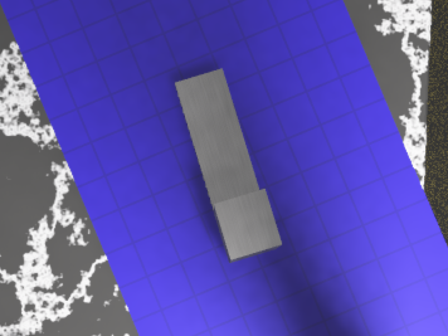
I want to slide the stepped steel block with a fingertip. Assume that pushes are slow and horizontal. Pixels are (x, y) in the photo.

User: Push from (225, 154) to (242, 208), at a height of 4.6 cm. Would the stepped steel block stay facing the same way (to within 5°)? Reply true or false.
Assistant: true

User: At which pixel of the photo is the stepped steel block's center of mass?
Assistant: (234, 192)

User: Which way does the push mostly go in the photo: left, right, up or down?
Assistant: down
